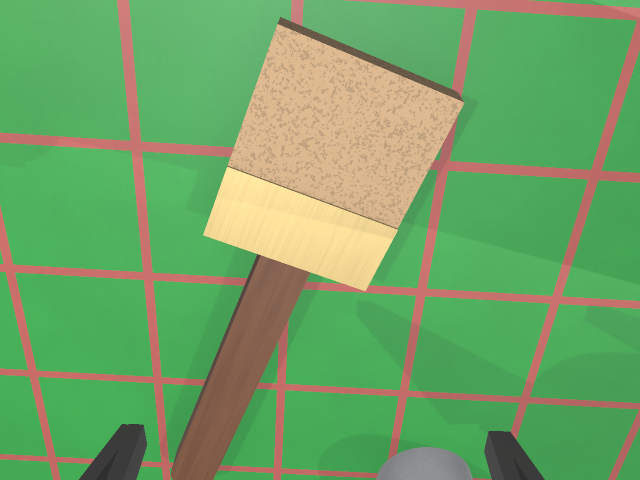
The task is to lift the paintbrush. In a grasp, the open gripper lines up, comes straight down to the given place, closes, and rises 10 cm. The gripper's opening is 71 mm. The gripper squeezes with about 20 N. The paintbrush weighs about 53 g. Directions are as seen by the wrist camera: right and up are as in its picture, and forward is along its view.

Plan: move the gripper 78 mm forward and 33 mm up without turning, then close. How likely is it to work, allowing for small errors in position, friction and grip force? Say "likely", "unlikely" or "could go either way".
could go either way

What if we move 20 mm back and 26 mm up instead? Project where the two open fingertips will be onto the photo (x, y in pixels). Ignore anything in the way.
(112, 322) and (517, 329)

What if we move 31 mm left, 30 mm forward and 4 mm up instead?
(61, 380) and (335, 385)

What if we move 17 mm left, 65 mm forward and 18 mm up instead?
(152, 312) and (375, 316)
